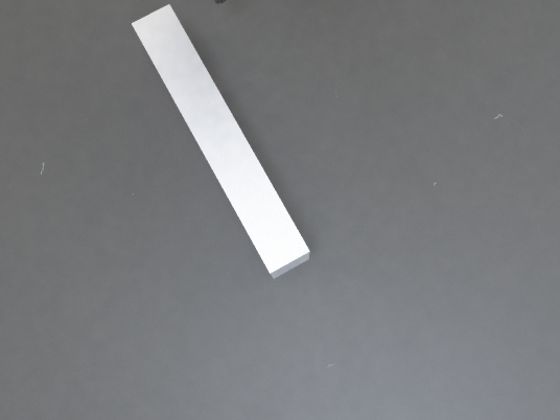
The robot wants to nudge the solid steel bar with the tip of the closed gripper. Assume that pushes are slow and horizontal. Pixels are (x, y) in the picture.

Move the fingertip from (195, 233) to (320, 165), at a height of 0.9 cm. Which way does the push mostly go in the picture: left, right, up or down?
right

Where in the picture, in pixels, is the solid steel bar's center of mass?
(222, 145)

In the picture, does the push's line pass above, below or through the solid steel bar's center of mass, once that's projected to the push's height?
Below it

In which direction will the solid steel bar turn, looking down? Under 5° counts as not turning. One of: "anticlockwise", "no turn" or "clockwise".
anticlockwise
